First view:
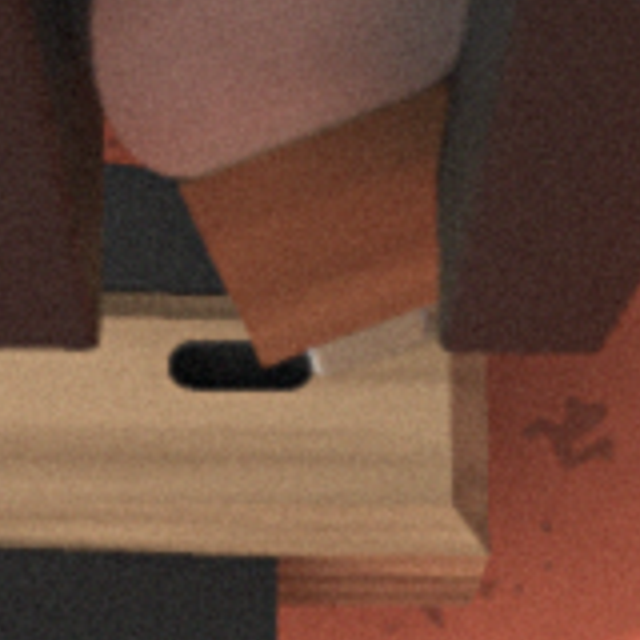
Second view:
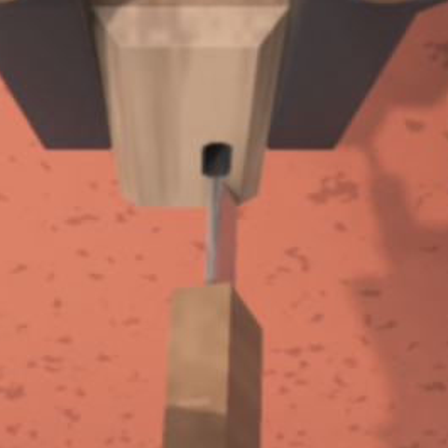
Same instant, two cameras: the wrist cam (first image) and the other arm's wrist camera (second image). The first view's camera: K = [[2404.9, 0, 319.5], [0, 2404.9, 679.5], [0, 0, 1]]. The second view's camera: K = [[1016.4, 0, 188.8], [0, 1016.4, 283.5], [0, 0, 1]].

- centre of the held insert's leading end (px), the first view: (371, 347)
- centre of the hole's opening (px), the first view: (241, 365)
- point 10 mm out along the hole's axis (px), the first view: (239, 307)
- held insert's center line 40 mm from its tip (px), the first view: (291, 83)
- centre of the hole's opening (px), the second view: (216, 160)
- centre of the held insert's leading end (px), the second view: (223, 195)
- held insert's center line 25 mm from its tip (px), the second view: (215, 412)
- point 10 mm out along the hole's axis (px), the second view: (217, 251)
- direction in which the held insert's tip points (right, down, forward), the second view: [0.05, -0.90, 0.43]
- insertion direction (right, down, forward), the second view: [0.00, -0.95, 0.31]
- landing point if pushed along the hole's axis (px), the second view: (223, 190)
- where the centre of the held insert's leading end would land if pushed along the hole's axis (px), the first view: (370, 351)

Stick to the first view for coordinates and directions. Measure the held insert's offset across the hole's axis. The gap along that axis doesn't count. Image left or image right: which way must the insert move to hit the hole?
Image left

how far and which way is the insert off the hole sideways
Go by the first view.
8 mm right

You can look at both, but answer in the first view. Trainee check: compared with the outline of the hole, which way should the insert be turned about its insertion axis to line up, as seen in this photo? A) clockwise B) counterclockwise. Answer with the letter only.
A

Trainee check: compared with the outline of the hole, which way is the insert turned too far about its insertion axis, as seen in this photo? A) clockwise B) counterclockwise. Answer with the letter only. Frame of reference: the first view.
B

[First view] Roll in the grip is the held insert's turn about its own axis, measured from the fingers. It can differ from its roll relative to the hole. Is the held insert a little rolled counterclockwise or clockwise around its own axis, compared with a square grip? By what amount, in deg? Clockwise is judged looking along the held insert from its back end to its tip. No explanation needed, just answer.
counterclockwise, 19.6°

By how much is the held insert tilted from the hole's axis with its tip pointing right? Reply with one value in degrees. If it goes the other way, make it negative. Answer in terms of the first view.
7.2

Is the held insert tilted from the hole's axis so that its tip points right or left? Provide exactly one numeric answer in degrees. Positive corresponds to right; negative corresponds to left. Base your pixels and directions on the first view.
7.2

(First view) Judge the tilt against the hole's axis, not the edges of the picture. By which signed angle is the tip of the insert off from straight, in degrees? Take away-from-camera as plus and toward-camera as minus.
+3.1°

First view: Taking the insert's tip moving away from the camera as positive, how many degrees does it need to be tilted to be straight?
-3.1°

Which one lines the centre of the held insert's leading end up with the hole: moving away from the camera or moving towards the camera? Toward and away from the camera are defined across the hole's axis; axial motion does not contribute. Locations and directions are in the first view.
towards

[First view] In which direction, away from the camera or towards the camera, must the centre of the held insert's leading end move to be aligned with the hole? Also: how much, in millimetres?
towards, 1 mm
